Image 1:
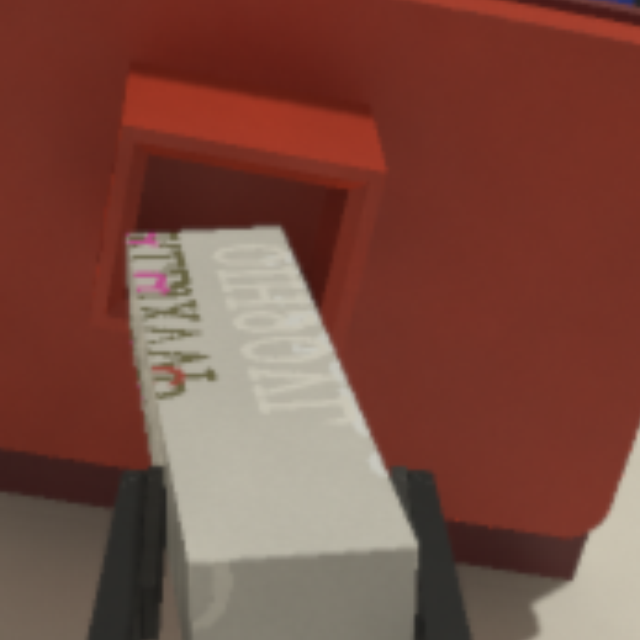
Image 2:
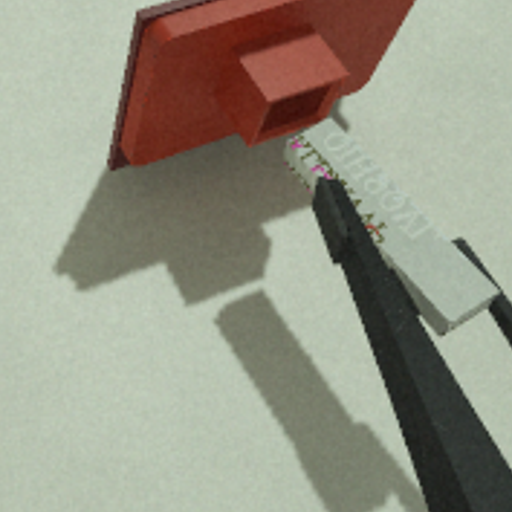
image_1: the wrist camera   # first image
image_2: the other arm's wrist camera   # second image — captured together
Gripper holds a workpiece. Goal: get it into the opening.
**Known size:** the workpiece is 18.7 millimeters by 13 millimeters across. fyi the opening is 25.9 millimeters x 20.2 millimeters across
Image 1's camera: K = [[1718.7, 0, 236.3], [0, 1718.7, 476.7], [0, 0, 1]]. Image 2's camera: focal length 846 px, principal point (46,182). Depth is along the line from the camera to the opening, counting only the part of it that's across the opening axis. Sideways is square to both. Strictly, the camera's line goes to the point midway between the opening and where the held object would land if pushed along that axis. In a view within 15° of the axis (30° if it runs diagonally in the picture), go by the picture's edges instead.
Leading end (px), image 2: (306,139)
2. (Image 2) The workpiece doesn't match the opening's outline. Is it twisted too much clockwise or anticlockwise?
anticlockwise
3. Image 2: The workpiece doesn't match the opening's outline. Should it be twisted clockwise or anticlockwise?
clockwise
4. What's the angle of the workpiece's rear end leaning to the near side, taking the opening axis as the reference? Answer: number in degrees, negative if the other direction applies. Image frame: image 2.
0.4
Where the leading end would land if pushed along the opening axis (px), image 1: (204,243)
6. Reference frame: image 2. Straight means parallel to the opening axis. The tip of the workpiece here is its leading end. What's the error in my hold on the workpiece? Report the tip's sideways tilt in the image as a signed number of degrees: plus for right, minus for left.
-6.8°
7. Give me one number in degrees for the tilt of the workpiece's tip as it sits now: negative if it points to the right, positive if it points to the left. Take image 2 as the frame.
+6.8°
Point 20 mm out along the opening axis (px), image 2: (328,154)
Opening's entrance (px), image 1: (234,251)
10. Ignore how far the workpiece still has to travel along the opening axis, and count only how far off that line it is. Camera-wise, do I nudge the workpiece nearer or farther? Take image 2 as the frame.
farther
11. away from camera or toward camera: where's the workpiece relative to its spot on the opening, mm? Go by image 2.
toward camera, 2.5 mm
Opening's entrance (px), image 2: (297,112)
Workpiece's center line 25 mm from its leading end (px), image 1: (228,362)
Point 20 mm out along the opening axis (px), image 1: (236,317)
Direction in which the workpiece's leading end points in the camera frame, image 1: [-0.12, -0.46, 0.88]
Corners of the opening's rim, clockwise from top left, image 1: (147,159), (350,195), (316,337), (122,305)
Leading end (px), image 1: (204,281)
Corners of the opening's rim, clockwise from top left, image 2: (275,105), (336,84), (318,118), (260,138)
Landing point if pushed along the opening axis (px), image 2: (288,114)
